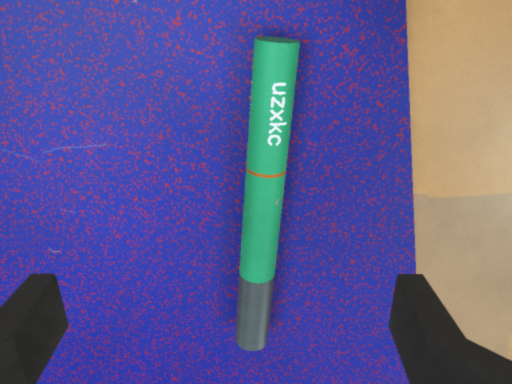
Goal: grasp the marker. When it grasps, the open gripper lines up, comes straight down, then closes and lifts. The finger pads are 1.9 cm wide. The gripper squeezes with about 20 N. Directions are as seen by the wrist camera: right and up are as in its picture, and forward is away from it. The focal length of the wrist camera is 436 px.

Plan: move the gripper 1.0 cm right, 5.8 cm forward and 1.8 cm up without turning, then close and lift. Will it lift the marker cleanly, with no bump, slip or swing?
No

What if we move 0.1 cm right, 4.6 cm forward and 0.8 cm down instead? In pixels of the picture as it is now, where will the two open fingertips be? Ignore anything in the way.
(118, 291) and (356, 291)

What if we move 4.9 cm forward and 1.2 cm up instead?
(117, 238) and (351, 238)

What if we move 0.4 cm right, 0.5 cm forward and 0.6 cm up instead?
(84, 276) and (401, 276)

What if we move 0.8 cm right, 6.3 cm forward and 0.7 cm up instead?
(147, 246) and (363, 246)
